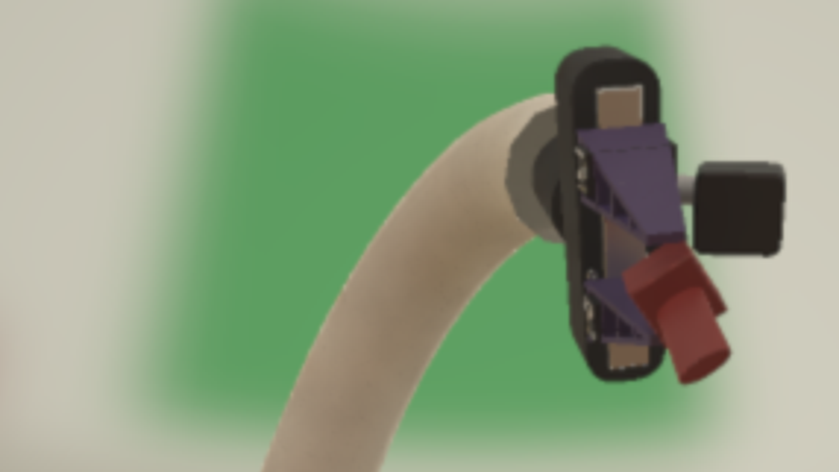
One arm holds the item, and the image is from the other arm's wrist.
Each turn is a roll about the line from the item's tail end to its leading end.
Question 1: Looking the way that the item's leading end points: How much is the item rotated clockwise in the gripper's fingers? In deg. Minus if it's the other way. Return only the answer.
31
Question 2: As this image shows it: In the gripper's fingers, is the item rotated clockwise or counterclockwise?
Counterclockwise
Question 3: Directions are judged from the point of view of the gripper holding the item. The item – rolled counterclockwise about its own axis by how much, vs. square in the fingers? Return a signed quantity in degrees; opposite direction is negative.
-31
